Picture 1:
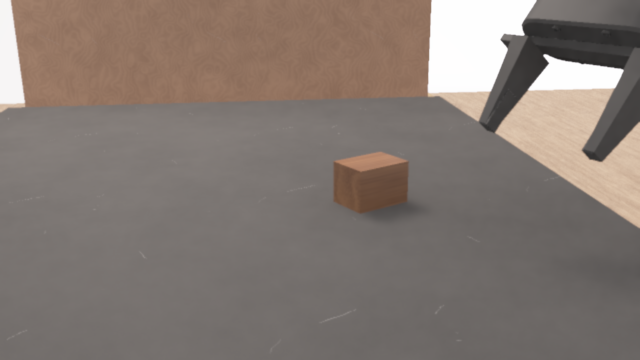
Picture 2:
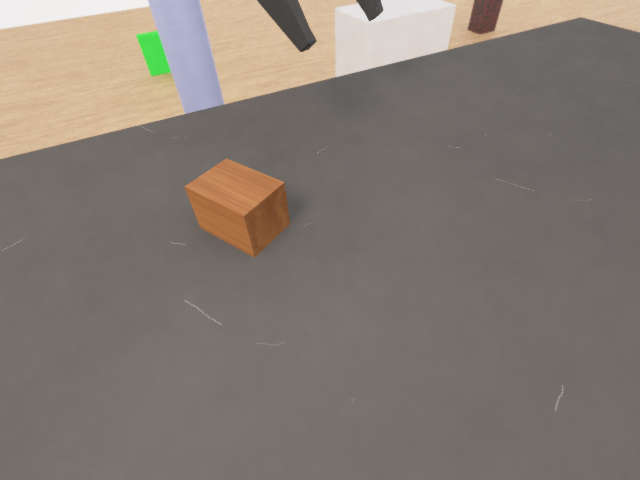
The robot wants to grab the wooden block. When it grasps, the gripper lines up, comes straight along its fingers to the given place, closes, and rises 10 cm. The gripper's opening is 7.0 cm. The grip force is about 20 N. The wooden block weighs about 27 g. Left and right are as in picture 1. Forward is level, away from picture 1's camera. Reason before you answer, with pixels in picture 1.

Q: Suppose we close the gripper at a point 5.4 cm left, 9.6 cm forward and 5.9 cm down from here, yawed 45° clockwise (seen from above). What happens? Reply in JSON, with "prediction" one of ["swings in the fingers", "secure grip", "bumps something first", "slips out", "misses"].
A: Open fingertips: (408, 202) and (419, 173)
Their height above the table: 1.3 cm
Way in: clear.
Between the pads: nothing. They close 0.2 cm to the side of it.
Answer: {"prediction": "misses"}
